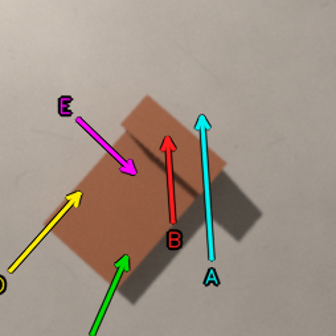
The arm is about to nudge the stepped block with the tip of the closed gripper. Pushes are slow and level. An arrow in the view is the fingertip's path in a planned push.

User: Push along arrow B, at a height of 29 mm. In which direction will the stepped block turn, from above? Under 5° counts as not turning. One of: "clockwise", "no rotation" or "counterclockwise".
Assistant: counterclockwise

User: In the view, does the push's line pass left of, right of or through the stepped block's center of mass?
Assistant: Right of it

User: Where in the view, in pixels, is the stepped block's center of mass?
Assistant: [144, 182]
